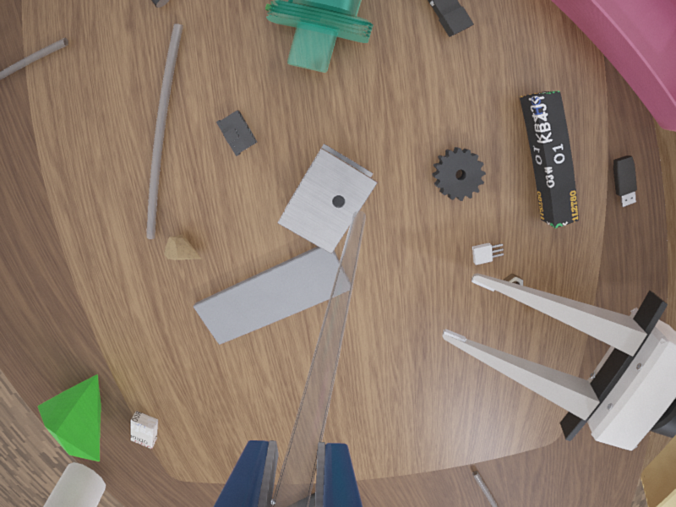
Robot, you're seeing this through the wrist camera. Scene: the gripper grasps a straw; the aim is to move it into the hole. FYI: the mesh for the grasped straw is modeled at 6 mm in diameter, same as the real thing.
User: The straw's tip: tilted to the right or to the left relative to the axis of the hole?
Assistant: right

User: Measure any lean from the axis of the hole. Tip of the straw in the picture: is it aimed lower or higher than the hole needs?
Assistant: higher

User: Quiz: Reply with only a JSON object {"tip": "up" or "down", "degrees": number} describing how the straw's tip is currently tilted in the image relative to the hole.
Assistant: {"tip": "up", "degrees": 6}

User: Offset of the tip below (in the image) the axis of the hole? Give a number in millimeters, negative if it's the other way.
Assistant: 0

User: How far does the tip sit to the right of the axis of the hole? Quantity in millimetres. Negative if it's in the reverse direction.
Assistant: 9
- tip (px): (359, 216)
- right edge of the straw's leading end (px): (365, 217)
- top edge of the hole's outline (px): (338, 195)
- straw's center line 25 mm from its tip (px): (354, 239)
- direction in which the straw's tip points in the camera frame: [0.13, -0.44, 0.89]
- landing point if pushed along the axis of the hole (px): (356, 202)
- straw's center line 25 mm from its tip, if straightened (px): (362, 233)
